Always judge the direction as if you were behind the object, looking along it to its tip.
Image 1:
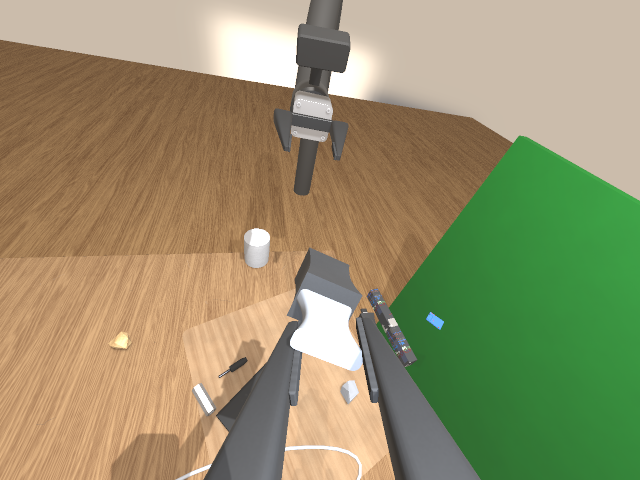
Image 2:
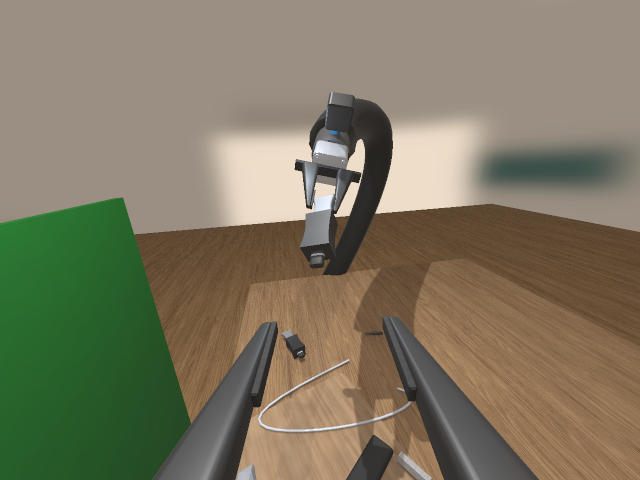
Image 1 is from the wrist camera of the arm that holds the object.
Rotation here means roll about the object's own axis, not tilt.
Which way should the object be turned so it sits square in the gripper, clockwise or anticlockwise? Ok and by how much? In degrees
Anticlockwise, 27.9°
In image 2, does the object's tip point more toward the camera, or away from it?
Toward
